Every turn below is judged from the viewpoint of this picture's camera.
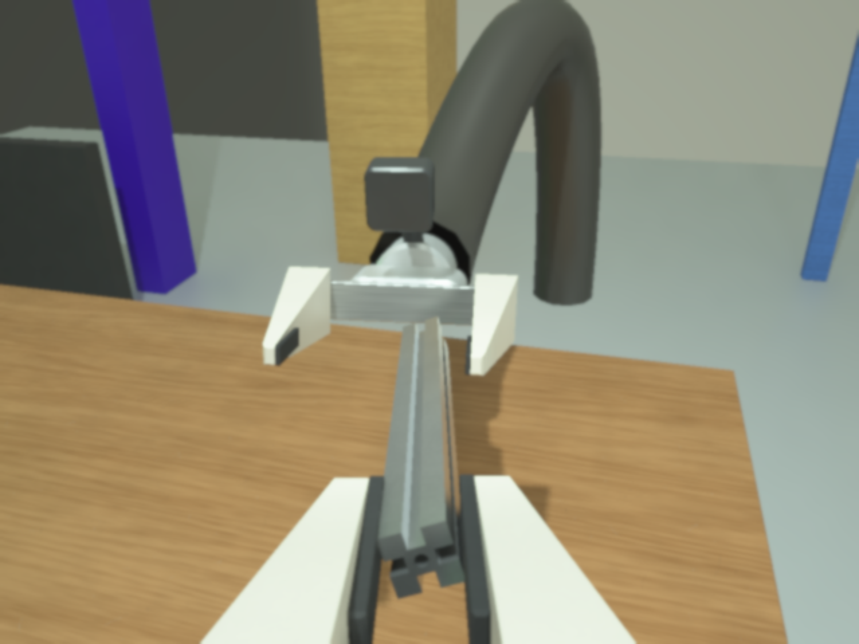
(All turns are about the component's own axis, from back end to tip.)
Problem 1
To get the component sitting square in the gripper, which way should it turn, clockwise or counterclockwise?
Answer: Clockwise

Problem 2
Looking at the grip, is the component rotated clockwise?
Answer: No
